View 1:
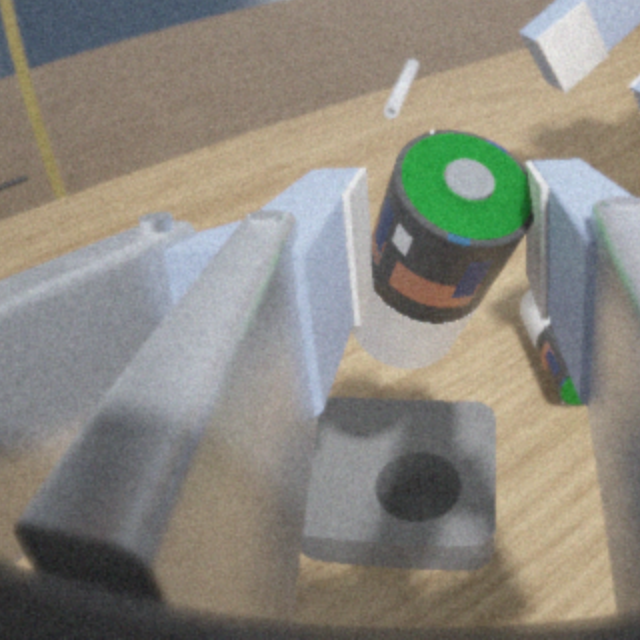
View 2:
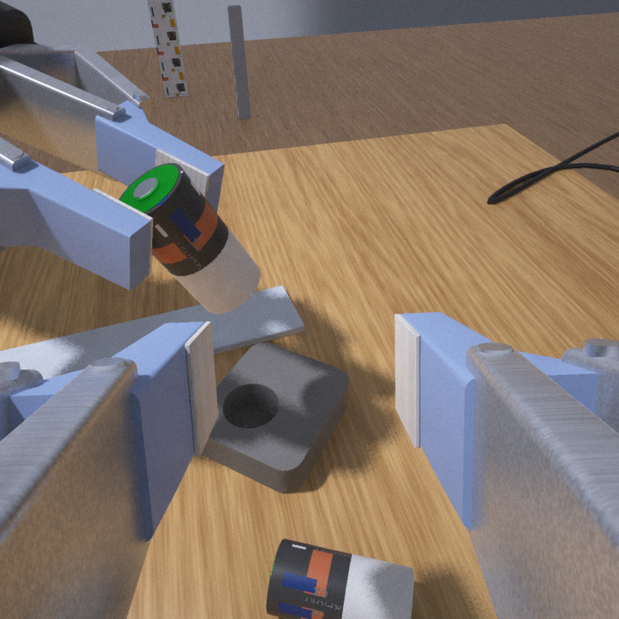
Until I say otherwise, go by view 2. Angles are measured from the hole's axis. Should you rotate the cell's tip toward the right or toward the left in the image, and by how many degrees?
Toward the left, 26°
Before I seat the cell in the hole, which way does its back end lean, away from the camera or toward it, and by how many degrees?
Toward the camera, by 5 degrees.
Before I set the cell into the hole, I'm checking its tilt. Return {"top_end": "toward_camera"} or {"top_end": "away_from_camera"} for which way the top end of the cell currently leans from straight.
{"top_end": "toward_camera"}
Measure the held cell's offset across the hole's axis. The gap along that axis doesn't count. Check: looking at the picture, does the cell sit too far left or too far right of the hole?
Too far left
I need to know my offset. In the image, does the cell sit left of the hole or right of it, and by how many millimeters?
Left of it, 1.1 mm
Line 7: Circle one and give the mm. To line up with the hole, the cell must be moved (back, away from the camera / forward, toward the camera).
Back, away from the camera, 1.5 mm
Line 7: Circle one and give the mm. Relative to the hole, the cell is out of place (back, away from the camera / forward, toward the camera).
Forward, toward the camera, 1.5 mm
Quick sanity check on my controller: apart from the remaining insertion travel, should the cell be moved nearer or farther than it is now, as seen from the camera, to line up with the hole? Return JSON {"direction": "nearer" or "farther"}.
{"direction": "farther"}
